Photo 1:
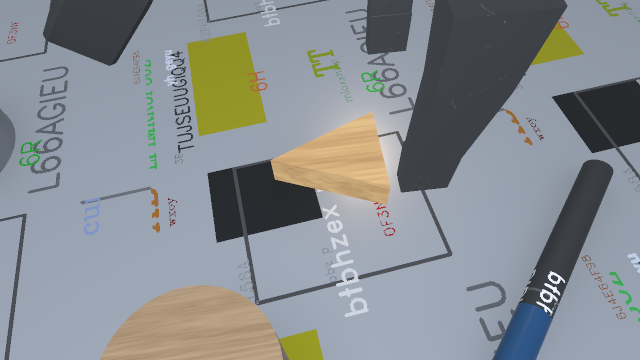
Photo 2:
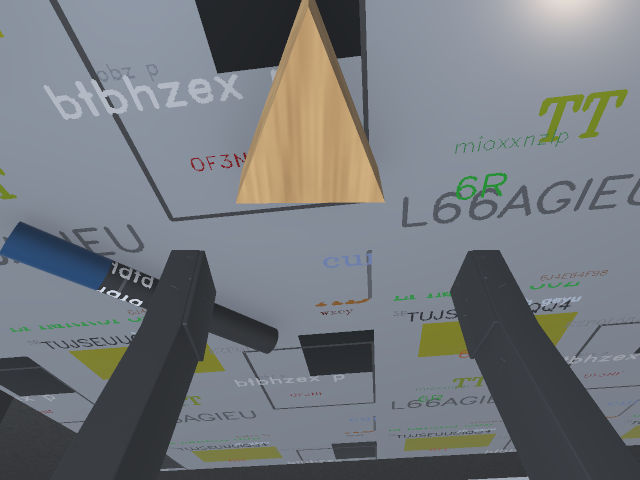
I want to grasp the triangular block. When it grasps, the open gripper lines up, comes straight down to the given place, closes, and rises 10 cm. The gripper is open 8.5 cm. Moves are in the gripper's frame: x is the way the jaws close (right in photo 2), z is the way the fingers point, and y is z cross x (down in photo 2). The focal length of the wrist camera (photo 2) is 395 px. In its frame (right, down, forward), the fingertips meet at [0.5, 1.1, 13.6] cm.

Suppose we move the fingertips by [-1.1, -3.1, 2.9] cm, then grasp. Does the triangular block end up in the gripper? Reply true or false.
true
